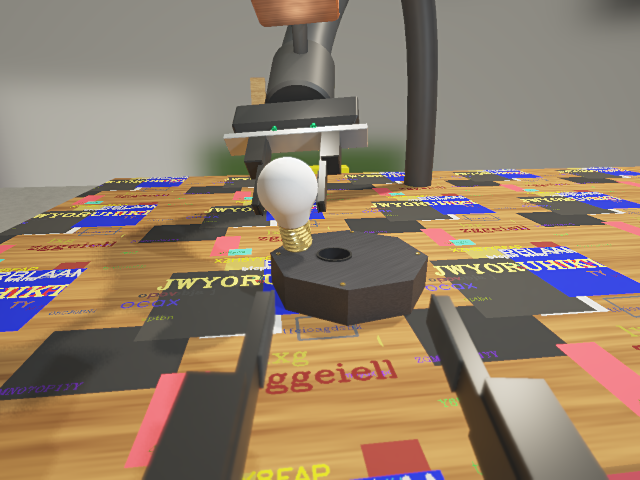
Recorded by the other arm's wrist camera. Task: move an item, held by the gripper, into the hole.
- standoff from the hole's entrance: 8.0 mm
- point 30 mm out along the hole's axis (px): (334, 219)
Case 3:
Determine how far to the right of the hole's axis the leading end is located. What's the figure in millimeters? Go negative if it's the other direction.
-31.1
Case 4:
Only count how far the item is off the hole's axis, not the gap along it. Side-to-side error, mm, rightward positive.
-31.1 mm
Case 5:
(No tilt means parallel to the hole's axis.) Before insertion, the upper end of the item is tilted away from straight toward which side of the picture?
Left
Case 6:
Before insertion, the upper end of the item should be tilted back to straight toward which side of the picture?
Right
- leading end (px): (297, 243)
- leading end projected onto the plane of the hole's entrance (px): (297, 252)
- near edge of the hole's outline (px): (335, 259)
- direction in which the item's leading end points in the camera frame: [0.11, 0.77, 0.63]
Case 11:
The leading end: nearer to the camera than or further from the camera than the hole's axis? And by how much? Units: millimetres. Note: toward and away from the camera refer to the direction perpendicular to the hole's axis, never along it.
Unclear from this view: somewhere between 3.0 mm nearer and 7.0 mm further. I'd look again from closer, or from another side.
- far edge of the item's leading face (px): (297, 235)
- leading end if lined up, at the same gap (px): (334, 244)
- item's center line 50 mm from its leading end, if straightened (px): (296, 185)
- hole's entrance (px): (334, 253)
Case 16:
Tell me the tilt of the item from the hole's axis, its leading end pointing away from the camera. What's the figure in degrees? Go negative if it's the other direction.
19
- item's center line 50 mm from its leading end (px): (288, 193)
